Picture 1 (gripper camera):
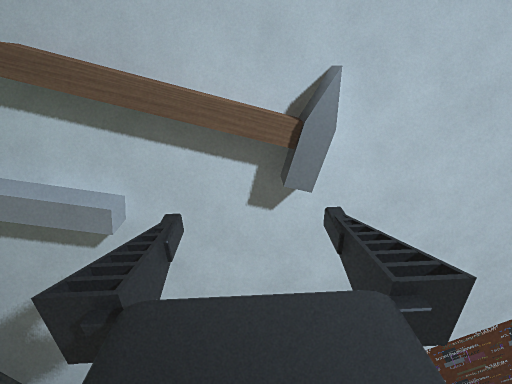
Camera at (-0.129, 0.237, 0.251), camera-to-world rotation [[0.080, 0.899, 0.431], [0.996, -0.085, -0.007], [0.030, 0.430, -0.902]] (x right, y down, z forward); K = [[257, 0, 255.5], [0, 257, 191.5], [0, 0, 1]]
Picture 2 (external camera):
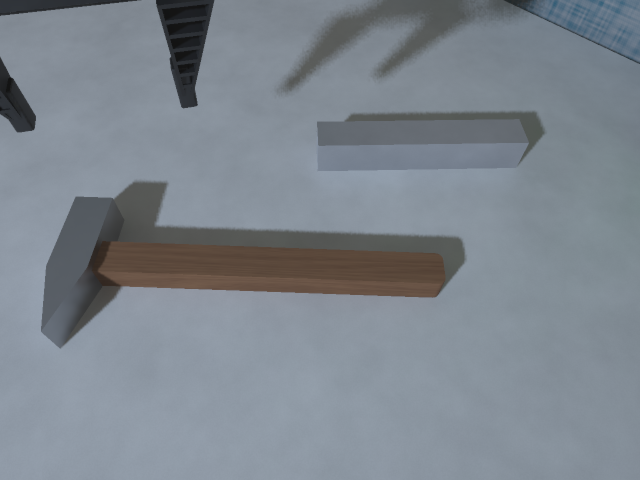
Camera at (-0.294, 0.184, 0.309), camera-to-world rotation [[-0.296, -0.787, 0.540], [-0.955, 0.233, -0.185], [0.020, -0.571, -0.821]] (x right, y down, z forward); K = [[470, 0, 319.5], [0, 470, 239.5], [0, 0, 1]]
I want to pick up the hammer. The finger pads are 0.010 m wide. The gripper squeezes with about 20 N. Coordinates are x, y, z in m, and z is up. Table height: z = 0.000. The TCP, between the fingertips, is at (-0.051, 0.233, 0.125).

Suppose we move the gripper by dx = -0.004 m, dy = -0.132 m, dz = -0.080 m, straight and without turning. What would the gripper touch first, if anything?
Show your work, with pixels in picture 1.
Path of the gripper's tip: (253, 219) to (97, 178)
Height above the table: 0.125 m to 0.044 m
Nothing is in the way.
Answer: Nothing

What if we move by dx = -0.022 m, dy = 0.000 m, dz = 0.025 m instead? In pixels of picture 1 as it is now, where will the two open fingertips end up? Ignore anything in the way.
(160, 211) and (340, 203)

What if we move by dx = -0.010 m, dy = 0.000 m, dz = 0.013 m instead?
(173, 219) and (331, 212)

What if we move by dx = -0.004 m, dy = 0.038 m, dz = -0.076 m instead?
(247, 165) and (344, 161)
